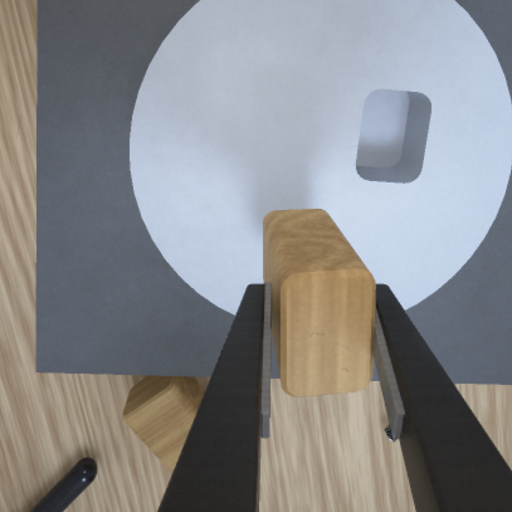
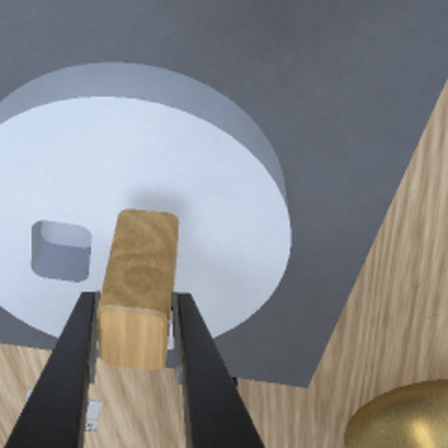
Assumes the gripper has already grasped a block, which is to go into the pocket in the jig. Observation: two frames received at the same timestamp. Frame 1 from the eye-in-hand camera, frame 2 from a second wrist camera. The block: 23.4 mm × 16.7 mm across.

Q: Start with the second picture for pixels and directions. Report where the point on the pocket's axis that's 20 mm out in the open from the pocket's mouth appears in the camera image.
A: (48, 298)
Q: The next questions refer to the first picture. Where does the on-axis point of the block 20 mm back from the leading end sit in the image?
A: (312, 294)
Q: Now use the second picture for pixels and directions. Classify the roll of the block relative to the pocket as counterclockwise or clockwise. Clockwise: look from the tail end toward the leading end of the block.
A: Counterclockwise
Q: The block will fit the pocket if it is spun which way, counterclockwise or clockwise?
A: clockwise
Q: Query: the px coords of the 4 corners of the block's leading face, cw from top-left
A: (121, 208), (176, 213), (173, 268), (122, 263)
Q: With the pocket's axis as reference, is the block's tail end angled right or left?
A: Left
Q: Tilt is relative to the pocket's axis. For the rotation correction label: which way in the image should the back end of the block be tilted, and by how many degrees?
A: Right, 2°
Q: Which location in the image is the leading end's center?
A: (148, 239)
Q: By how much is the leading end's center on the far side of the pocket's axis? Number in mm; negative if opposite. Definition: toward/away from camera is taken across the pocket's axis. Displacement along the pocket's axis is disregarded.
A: -29.8
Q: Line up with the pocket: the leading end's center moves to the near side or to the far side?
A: Far side
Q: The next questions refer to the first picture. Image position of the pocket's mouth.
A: (393, 137)
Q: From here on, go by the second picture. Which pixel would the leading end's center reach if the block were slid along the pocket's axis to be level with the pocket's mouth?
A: (152, 198)
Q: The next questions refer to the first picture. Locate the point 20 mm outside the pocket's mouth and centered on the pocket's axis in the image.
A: (421, 153)
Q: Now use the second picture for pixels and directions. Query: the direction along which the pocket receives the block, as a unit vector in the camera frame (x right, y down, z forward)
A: [0.11, -0.62, 0.78]
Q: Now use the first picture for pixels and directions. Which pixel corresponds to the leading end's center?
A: (296, 253)
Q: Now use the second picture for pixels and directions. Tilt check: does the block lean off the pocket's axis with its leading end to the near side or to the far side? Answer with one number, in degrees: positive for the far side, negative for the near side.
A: -2
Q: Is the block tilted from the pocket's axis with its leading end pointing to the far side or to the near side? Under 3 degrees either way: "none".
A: none
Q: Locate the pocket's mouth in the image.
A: (60, 252)
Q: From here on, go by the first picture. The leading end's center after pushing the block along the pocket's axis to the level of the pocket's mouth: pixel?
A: (288, 225)
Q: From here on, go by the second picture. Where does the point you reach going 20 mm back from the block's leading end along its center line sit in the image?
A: (139, 294)
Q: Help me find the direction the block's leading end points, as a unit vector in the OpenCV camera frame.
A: [0.14, -0.64, 0.75]
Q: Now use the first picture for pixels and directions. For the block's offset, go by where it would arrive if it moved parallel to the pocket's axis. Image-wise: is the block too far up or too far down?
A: Too far down
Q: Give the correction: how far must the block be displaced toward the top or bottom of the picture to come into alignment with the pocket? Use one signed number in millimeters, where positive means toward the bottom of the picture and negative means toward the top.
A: -25.3 mm
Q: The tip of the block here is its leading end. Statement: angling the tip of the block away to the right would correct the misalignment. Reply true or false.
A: true
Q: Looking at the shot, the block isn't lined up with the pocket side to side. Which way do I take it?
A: Right
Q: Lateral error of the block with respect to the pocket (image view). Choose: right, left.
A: Left
